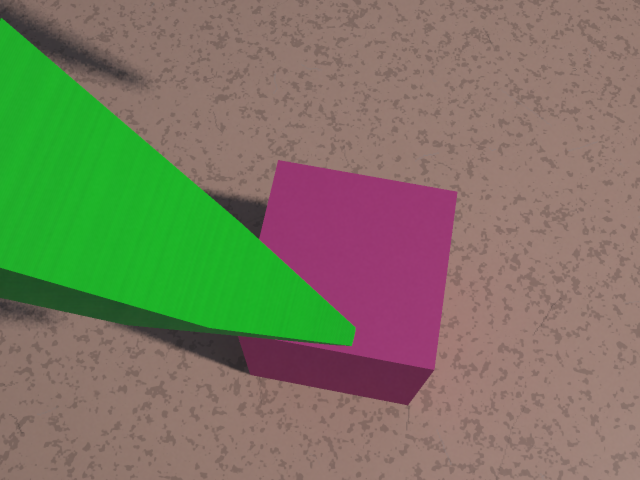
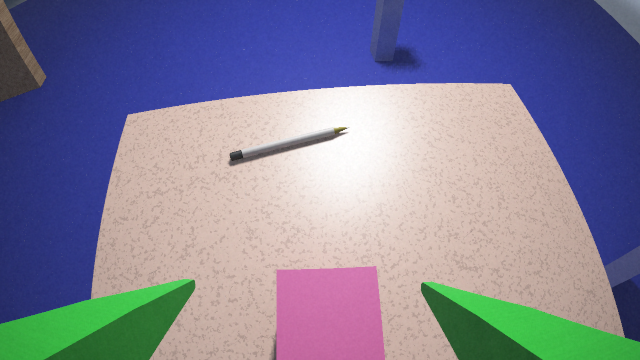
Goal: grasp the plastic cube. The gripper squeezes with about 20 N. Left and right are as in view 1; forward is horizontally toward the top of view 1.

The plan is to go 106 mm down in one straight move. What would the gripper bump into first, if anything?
Nothing
